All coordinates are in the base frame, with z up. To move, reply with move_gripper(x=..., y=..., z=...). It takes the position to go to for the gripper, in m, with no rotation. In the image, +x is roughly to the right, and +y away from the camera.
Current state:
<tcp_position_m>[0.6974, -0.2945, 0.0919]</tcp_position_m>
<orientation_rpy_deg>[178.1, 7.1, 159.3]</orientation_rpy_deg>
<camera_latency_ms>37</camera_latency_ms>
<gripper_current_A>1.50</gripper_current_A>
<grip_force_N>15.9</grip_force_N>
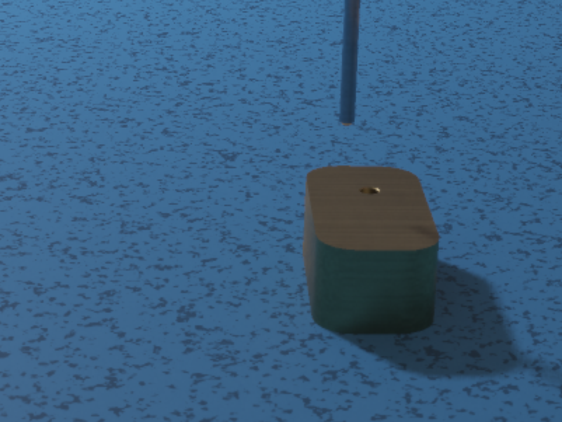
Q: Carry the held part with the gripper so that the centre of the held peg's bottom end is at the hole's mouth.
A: move_gripper(x=0.7057, y=-0.2880, z=0.0695)
